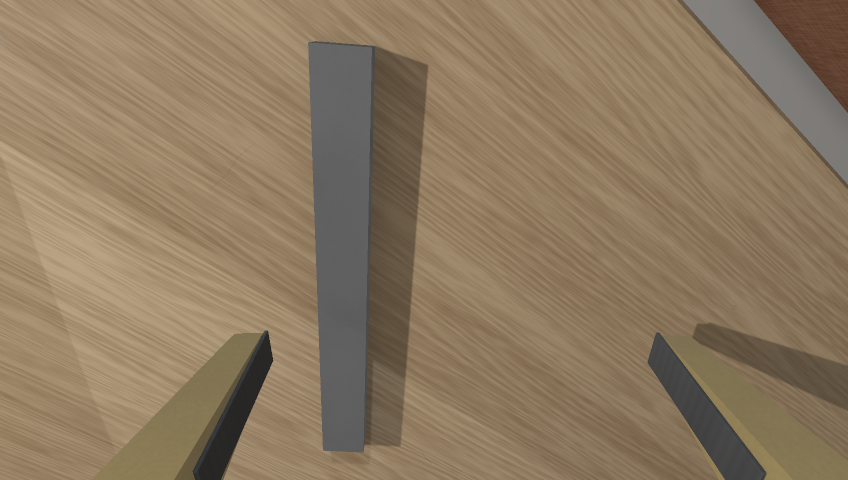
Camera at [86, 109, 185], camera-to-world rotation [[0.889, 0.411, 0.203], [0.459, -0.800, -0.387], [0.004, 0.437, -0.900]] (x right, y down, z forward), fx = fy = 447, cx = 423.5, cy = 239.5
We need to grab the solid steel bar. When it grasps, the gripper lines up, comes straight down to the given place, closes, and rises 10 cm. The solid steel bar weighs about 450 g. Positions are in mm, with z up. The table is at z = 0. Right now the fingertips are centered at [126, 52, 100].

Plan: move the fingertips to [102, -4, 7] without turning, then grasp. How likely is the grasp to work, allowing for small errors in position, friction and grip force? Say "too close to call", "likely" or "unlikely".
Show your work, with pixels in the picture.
Open fingertips: [243, 281] and [440, 283]
Their height above the table: 7 mm
Way in: clear.
The fingers overlap it by 5 mm from their tips.
Width at the pads: 22 mm
Once gripped, the pads press on it head-on.
Weight: about 450 g
Center of mass: [344, 286], 3 mm horizontally from the middle of where it's gripped
The pads can hold that.
Answer: likely
